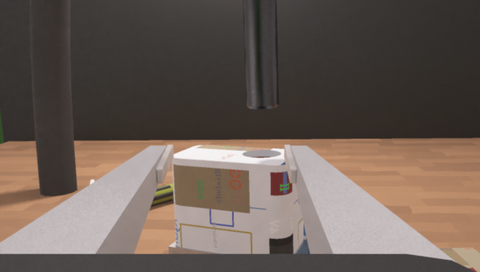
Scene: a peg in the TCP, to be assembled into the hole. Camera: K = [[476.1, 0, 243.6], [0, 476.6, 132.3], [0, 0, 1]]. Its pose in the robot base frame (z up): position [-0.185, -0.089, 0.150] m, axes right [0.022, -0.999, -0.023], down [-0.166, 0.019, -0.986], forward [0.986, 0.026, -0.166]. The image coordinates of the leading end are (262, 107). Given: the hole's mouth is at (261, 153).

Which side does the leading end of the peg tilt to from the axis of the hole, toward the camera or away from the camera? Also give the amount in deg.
Toward, 1 degree
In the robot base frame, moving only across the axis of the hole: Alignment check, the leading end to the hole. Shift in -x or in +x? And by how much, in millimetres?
Can't tell exactly from this view: probably between 7.0 mm -x and 6.0 mm +x. A closer look or another angle would help.
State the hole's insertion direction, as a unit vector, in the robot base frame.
[0.00, 0.00, -1.00]
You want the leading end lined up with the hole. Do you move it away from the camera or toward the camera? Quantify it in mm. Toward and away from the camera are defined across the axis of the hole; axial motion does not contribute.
Unclear from this view: probably between 5.0 mm toward and 9.0 mm away. I'd look again from closer, or from another side.
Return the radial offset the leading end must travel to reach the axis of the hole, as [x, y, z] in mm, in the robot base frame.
[-0.3, 1.0, 0.0]
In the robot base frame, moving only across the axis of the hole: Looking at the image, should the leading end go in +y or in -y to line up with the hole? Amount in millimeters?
+y, 1.0 mm
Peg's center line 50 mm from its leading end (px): (260, 30)
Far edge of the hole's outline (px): (261, 149)
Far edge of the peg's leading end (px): (262, 106)
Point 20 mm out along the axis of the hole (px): (261, 124)
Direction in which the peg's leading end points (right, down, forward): [0.03, 0.99, 0.15]
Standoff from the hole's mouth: 31.0 mm
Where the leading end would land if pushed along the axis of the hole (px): (263, 153)
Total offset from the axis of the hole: 1.0 mm
